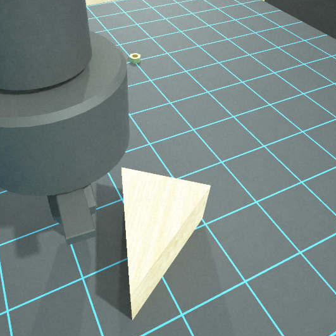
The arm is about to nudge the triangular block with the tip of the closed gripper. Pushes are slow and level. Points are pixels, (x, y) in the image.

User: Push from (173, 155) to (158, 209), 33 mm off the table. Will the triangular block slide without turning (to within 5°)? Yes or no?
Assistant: Yes
